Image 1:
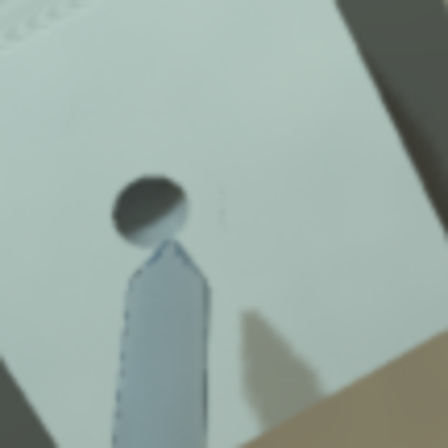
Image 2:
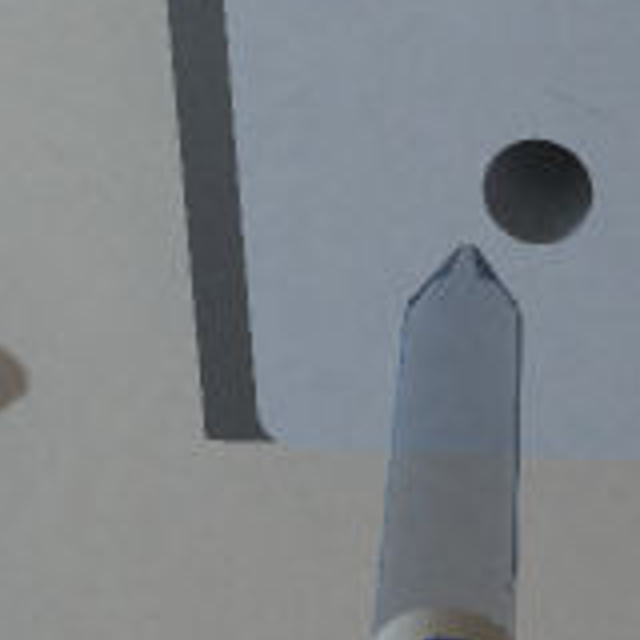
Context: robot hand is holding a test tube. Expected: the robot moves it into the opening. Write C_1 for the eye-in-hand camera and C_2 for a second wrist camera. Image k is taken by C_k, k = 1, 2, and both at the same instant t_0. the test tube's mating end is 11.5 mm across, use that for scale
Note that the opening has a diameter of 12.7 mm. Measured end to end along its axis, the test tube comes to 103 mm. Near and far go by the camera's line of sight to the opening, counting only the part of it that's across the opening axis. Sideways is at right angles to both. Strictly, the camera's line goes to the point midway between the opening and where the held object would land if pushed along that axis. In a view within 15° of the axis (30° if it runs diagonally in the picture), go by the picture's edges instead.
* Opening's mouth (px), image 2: (537, 192)
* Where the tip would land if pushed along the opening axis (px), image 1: (150, 192)
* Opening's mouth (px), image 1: (151, 212)
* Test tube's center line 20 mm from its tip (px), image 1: (165, 339)
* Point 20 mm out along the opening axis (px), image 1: (169, 260)
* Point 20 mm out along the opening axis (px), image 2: (503, 258)
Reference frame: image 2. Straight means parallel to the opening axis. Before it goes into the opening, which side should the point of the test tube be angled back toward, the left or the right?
It should be angled back toward the right.
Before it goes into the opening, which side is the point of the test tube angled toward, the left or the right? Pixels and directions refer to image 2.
It's angled toward the left.
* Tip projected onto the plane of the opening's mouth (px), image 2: (509, 179)
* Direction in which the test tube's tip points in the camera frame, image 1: [-0.04, -0.50, 0.87]
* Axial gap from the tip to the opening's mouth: 23.0 mm
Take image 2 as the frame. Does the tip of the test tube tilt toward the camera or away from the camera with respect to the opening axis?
Toward
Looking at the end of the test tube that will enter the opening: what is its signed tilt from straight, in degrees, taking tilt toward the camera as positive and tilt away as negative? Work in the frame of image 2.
10°
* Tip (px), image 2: (466, 255)
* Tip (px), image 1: (171, 246)
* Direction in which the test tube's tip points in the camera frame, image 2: [-0.04, -0.50, 0.87]
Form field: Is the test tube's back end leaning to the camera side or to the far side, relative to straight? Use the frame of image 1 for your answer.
The back end leans 11° to the far side.
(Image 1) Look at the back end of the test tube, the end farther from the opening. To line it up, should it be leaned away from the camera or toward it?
Toward it
